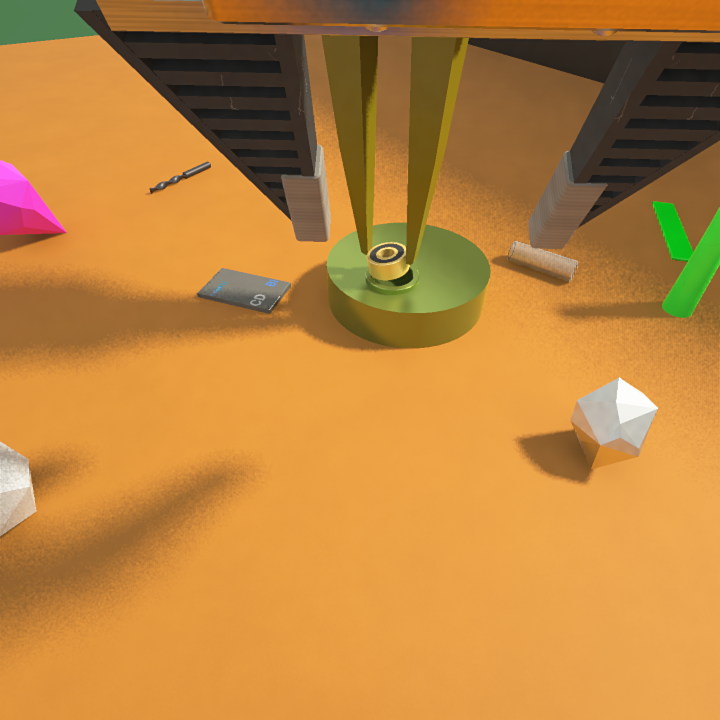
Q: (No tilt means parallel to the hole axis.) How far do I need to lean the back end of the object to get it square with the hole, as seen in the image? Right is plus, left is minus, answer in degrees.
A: 11°

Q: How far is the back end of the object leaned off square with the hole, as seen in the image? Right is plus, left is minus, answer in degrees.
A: -11°

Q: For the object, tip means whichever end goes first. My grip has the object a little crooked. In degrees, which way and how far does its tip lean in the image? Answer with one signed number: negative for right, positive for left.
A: -11°

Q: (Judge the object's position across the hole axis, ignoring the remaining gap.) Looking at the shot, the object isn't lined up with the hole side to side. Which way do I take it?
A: Right
